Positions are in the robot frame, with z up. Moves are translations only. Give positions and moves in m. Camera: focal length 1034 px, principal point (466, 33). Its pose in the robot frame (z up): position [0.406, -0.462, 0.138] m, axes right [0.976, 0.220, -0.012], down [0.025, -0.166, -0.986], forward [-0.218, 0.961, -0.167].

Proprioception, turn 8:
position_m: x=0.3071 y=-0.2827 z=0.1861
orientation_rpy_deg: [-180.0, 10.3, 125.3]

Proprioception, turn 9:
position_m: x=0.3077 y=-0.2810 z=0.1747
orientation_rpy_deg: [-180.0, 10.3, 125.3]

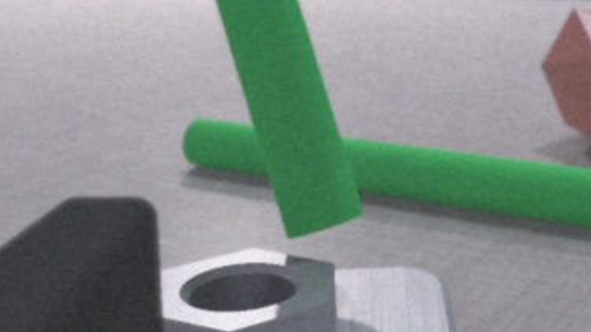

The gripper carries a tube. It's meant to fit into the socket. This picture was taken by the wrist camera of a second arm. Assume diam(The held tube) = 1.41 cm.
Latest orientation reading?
[-180.0, 10.3, 125.3]
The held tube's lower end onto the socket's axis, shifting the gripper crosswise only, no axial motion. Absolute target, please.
x=0.3017 y=-0.3030 z=0.1747
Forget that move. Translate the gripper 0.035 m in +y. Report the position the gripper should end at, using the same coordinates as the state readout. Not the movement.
x=0.3077 y=-0.2460 z=0.1747
